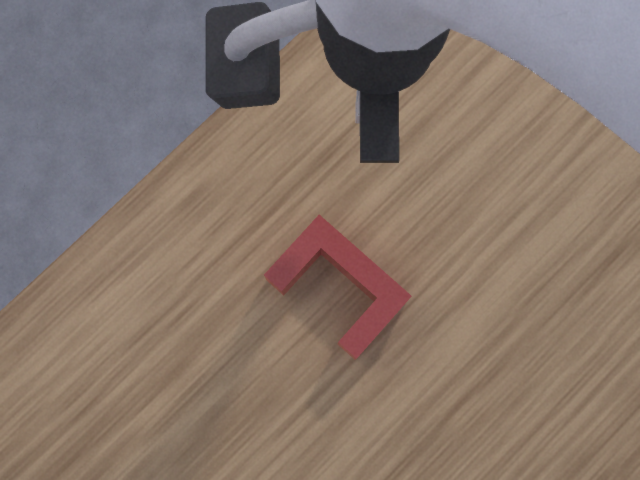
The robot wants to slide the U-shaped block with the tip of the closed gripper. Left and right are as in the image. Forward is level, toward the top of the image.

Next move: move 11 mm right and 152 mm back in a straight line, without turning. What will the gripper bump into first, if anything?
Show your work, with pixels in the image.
Path of the gripper's tip: [367, 112] to [386, 347]
Height above the table: 103 mm to 103 mm
Nothing is in the way.
Answer: Nothing
